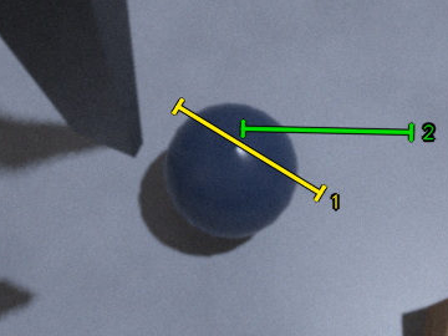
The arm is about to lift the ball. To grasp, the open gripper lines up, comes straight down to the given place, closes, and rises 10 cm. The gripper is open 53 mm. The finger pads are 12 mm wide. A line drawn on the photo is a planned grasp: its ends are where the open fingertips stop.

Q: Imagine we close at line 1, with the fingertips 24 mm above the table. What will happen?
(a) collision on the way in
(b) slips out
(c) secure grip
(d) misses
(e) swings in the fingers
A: c
